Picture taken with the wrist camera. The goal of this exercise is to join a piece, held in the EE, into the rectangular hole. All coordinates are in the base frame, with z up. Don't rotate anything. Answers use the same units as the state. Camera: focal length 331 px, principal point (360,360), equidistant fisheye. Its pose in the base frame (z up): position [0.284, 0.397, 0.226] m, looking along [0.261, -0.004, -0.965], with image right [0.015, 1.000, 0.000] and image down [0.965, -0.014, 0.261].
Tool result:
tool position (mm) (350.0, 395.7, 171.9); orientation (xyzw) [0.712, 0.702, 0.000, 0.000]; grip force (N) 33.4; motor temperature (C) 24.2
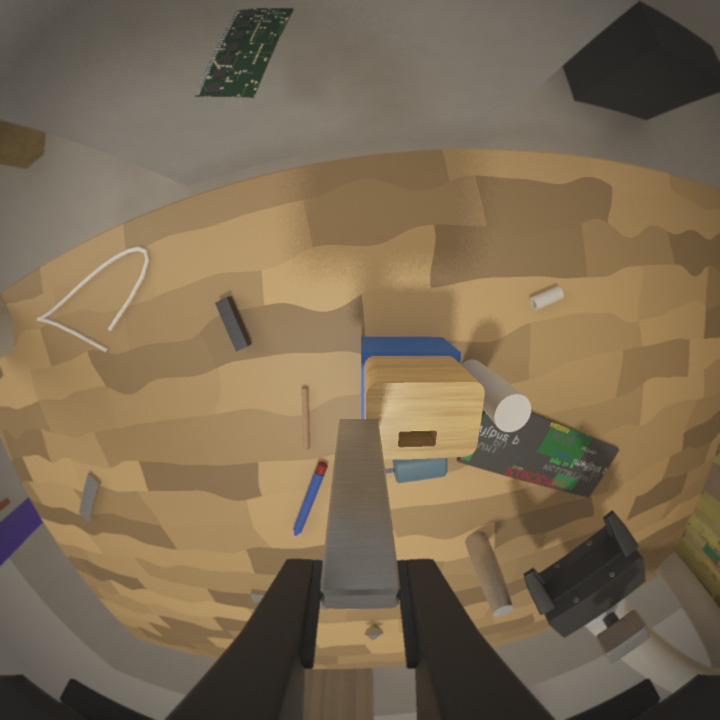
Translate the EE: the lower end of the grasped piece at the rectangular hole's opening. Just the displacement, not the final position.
(7.5, 27.0, -0.2)
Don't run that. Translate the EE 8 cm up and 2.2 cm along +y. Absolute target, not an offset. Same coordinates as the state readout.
(350.0, 417.7, 251.9)
